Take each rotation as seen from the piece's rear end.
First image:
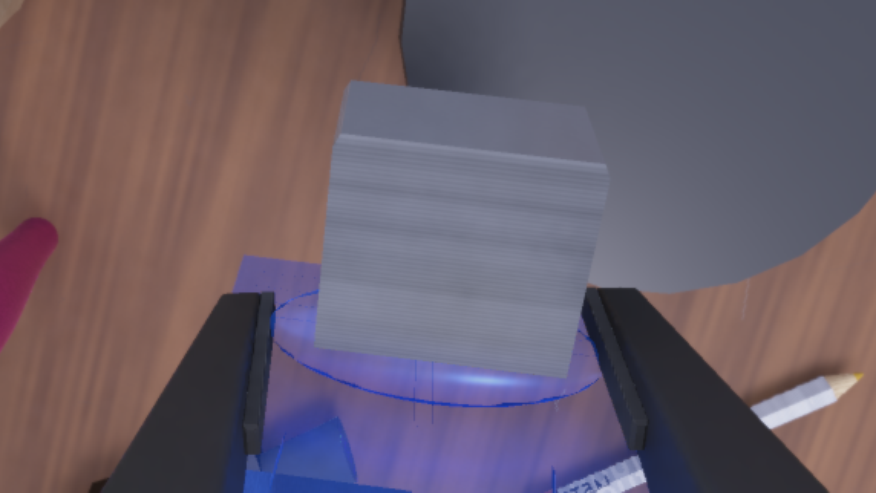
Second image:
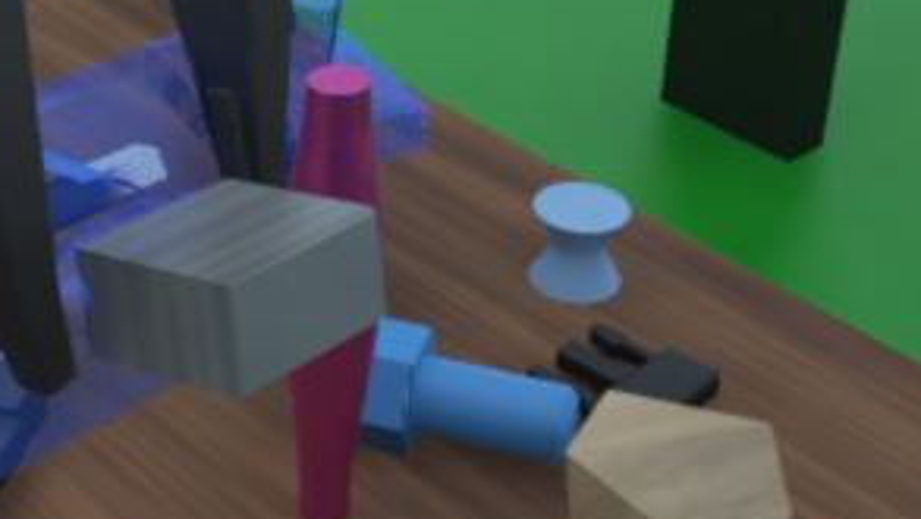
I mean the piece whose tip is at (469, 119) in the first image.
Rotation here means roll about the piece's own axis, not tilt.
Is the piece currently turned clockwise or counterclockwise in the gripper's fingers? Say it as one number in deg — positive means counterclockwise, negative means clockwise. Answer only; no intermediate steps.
4
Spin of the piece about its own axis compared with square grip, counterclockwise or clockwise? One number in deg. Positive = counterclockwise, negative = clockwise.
4
